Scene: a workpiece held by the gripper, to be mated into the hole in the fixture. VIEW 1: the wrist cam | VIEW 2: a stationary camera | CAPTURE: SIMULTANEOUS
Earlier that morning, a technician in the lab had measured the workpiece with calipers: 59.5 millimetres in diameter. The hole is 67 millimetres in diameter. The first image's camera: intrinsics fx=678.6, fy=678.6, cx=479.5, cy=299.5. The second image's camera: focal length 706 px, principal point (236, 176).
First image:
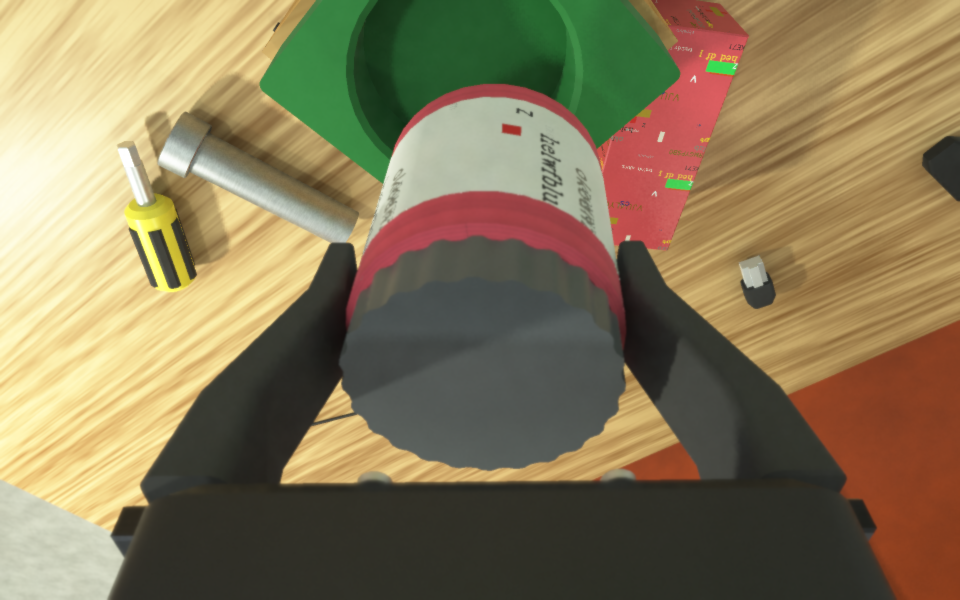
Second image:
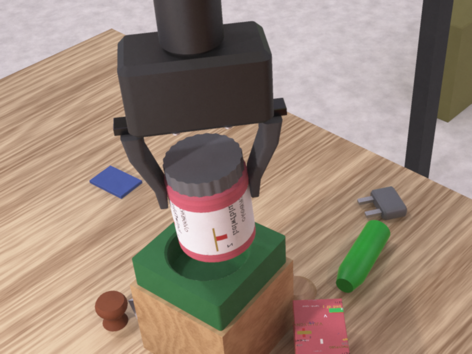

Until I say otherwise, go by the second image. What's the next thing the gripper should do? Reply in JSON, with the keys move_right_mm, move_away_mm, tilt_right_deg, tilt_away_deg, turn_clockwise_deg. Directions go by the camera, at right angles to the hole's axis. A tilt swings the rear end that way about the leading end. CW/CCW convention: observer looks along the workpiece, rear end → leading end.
{"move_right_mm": -8.9, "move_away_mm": 16.6, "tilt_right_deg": 4, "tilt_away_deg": 1, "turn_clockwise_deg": 0}
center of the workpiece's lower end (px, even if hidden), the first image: (495, 181)
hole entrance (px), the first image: (464, 83)
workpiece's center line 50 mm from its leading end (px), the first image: (487, 296)
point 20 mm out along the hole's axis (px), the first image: (464, 112)
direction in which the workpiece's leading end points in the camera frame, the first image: [0.05, -0.66, 0.75]
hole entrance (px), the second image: (207, 248)
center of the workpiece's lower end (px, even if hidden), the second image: (217, 235)
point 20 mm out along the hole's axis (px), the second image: (205, 230)
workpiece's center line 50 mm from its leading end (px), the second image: (208, 186)
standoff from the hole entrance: 29.0 mm
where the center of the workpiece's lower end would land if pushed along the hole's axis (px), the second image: (220, 261)
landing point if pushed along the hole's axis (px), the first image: (492, 134)

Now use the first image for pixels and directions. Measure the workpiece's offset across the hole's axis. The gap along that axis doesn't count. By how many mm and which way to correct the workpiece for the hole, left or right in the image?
8.2 mm left

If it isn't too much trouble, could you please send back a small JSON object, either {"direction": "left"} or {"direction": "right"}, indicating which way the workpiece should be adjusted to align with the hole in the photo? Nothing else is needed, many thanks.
{"direction": "left"}
